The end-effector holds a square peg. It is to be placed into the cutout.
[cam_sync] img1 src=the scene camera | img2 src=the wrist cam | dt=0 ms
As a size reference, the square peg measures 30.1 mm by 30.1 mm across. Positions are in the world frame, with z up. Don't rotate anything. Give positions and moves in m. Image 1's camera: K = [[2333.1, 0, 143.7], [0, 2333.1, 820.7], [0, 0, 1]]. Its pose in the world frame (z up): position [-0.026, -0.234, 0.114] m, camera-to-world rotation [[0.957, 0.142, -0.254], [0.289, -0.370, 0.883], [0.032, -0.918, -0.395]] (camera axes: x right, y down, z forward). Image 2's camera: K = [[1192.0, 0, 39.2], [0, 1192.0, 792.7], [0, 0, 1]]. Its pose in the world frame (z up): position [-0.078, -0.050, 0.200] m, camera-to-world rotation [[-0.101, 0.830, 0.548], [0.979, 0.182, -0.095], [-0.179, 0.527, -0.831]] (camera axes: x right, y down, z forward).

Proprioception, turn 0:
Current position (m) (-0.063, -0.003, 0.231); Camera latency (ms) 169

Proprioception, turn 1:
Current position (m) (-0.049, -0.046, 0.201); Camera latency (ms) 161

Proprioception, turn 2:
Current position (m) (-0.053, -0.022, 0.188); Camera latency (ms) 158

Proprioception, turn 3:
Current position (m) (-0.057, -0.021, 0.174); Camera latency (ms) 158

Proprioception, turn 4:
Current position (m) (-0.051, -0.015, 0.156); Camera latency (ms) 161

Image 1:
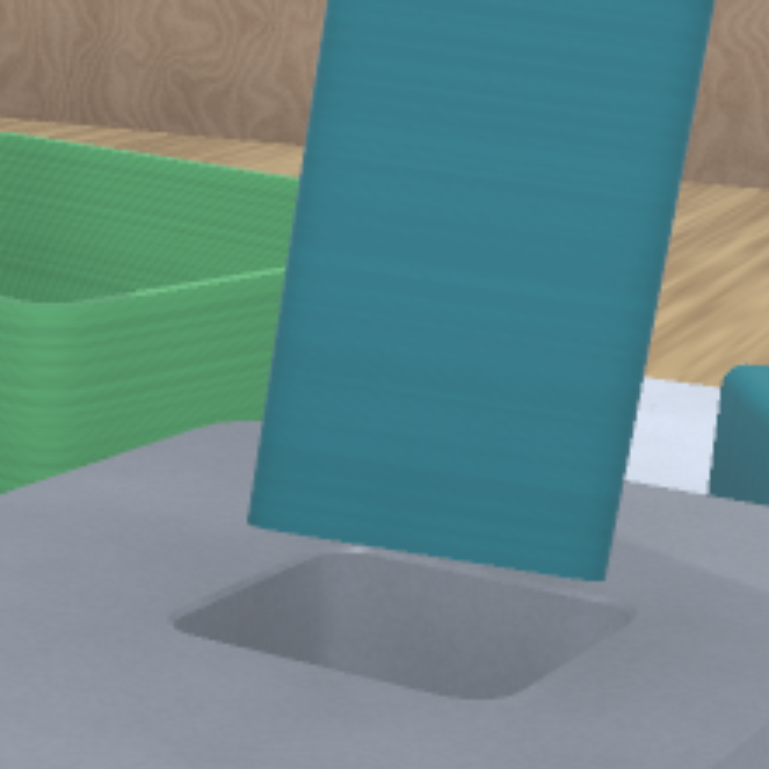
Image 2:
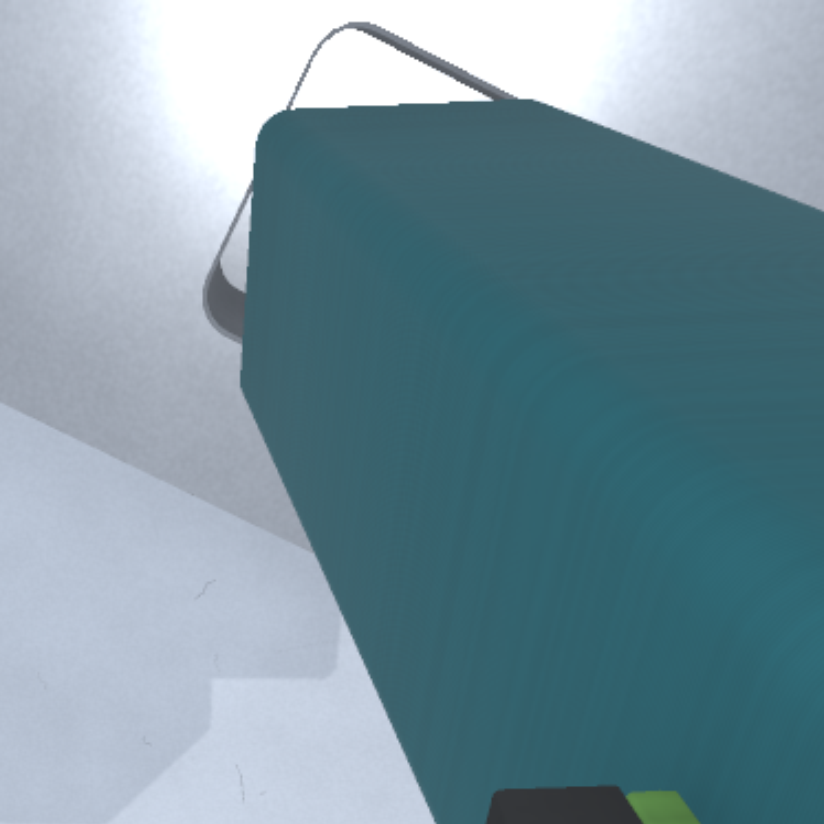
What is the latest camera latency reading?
161 ms
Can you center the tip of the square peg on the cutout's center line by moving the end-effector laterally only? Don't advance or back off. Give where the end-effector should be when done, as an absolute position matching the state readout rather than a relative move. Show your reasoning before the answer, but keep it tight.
Now at (-0.051, -0.015, 0.156)
Move by (-0.002, 0.000, 0.000)
x: -0.051 - 0.002 = -0.053
y: -0.015 + 0.000 = -0.015
z: 0.156 + 0.000 = 0.156
=> (-0.053, -0.015, 0.156)
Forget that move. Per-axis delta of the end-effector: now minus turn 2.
(0.002, 0.007, -0.032)
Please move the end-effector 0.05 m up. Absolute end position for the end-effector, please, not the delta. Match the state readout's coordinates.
(-0.051, -0.015, 0.206)
